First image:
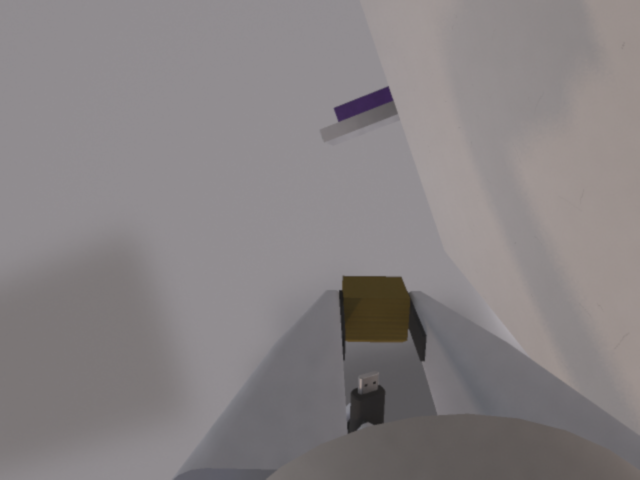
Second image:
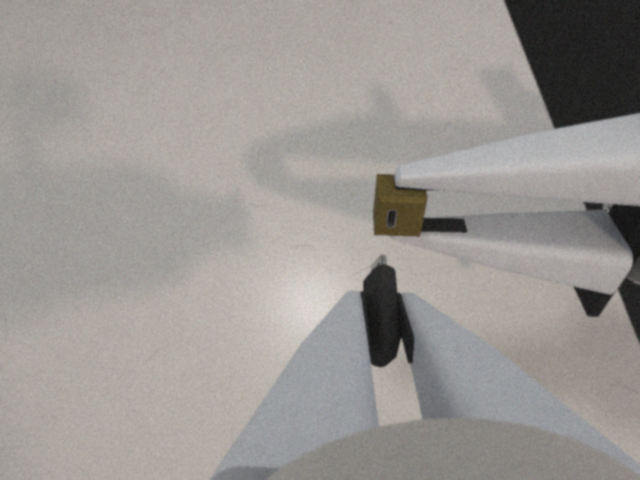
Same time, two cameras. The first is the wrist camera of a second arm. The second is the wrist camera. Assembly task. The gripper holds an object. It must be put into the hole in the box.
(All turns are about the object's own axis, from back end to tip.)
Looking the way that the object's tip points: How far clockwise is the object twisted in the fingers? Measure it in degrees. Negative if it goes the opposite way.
28
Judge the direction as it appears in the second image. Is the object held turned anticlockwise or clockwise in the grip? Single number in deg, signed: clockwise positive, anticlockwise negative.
28
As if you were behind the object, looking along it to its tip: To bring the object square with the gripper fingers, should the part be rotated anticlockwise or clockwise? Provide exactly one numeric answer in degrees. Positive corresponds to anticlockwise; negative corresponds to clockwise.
28
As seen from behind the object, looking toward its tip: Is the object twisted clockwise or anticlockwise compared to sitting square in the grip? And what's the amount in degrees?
28 deg clockwise
